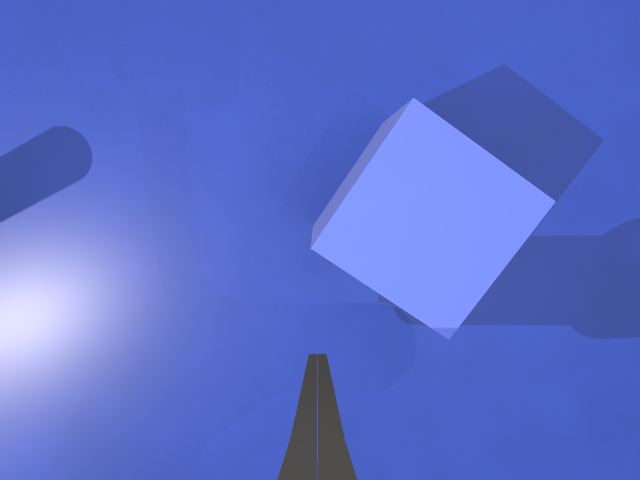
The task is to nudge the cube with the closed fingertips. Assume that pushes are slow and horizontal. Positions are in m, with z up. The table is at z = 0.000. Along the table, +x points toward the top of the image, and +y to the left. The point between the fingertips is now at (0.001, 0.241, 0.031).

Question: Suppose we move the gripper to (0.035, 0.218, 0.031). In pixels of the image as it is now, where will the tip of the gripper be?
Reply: (384, 262)

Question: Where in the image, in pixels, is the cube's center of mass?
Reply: (411, 216)

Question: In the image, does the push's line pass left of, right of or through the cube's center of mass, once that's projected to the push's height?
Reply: Through it

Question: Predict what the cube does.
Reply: It slides along with almost no turn.

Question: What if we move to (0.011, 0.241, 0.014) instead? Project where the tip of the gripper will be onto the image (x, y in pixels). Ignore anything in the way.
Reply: (317, 310)

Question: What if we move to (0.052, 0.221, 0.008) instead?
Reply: (368, 205)

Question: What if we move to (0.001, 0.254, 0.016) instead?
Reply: (282, 338)

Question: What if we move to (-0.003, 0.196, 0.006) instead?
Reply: (425, 337)
